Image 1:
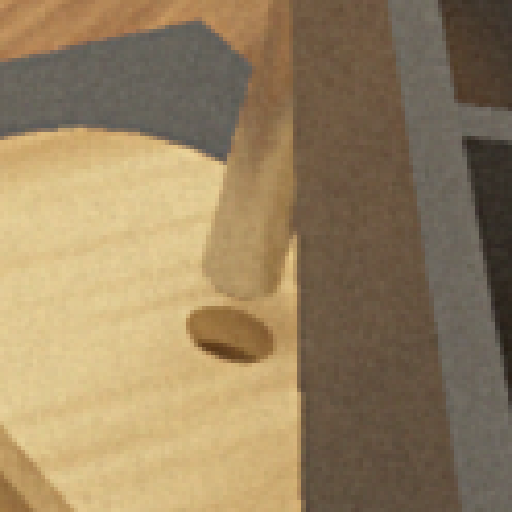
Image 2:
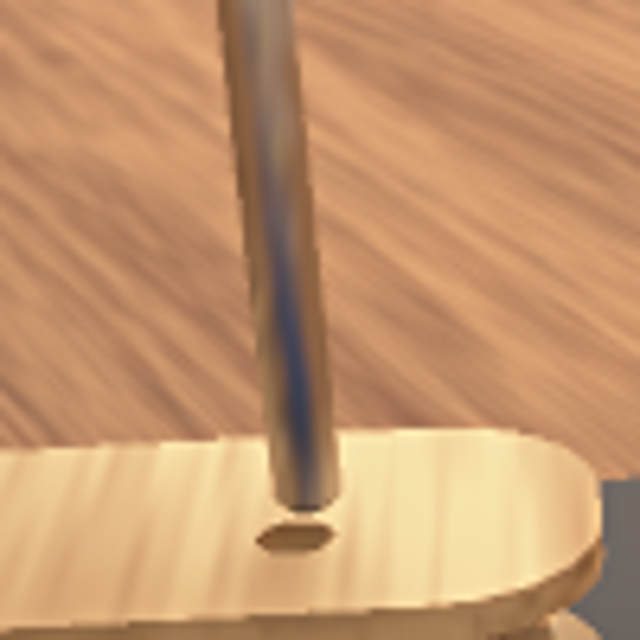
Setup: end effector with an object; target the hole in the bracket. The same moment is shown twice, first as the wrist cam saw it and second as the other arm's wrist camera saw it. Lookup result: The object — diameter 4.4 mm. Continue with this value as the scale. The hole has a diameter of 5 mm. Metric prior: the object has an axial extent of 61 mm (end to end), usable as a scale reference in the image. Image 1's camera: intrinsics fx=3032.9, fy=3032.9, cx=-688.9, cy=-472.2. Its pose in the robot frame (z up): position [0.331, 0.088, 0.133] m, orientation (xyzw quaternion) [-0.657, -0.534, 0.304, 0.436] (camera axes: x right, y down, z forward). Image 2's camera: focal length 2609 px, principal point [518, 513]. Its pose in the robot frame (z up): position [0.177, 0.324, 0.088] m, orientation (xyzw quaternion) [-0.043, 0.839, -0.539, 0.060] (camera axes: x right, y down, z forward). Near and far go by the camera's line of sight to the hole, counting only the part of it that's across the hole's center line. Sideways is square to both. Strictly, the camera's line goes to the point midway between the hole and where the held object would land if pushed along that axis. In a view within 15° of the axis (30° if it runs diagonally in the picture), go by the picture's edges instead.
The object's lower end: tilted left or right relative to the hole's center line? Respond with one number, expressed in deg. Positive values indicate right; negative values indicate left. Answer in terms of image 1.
-1

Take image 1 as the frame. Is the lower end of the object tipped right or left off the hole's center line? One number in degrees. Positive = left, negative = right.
1

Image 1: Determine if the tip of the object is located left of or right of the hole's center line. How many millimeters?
0 mm
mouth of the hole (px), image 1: [230, 334]
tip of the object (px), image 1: [237, 283]
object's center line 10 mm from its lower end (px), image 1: [276, 141]
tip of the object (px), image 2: [309, 504]
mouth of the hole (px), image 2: [295, 537]
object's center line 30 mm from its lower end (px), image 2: [257, 31]
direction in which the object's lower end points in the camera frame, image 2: [0.06, 0.90, 0.43]
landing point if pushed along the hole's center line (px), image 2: [312, 541]
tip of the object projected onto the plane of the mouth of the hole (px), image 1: [228, 319]
